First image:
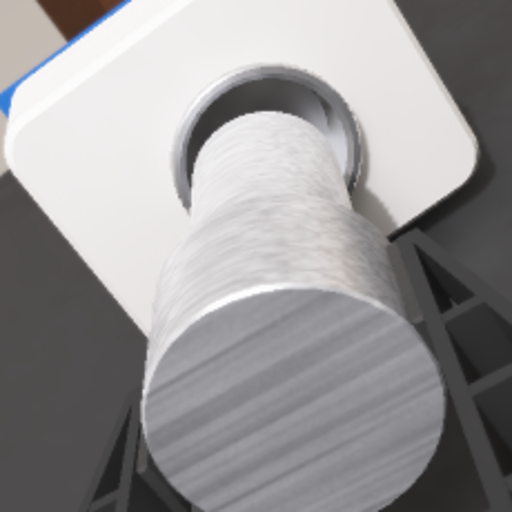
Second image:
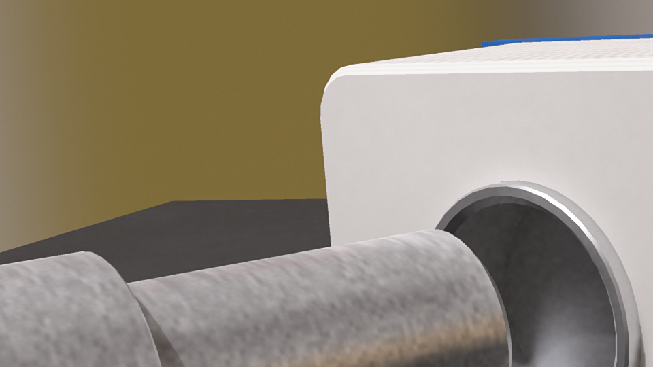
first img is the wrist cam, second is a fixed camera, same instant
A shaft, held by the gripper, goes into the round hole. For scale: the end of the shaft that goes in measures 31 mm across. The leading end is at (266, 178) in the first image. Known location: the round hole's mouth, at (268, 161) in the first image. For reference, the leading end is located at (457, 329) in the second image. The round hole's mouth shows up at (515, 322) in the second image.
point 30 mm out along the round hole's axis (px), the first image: (300, 202)
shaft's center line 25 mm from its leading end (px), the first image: (271, 229)
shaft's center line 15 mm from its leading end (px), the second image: (371, 348)
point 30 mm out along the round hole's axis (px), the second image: (370, 365)
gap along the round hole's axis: 10 mm
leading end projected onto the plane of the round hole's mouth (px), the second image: (502, 316)
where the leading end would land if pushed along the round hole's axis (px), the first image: (256, 166)

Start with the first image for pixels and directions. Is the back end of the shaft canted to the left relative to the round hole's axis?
yes

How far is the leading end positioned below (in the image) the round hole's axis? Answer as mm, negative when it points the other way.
+1

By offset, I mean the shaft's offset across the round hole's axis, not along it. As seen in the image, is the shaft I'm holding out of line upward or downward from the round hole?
downward

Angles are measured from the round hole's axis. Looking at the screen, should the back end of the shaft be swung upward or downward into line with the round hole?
upward

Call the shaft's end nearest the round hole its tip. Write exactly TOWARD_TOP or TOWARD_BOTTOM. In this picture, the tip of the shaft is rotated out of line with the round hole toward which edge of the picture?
TOWARD_TOP

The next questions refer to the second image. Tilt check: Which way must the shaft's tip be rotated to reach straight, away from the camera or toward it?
The tip must be rotated 10.4° away from the camera.
